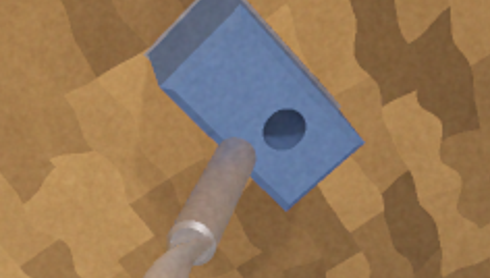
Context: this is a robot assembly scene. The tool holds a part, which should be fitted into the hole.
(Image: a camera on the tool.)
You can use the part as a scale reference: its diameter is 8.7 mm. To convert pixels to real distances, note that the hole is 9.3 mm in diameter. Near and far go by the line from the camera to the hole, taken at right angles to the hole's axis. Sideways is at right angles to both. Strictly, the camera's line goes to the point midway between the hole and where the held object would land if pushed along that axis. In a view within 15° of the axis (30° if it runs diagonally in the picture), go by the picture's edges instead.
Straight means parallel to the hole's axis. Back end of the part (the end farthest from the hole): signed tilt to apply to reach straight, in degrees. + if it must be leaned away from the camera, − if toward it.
12°

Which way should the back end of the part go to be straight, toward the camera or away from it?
Away from the camera, by 12°.

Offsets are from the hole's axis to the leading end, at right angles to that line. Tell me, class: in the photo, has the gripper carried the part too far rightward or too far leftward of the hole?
It has carried it too far leftward.

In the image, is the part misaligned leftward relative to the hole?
Yes

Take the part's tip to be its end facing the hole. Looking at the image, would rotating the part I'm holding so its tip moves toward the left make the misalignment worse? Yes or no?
No

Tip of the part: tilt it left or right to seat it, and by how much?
Left by 18°

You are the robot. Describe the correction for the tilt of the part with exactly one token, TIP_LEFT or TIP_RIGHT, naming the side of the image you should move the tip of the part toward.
TIP_LEFT
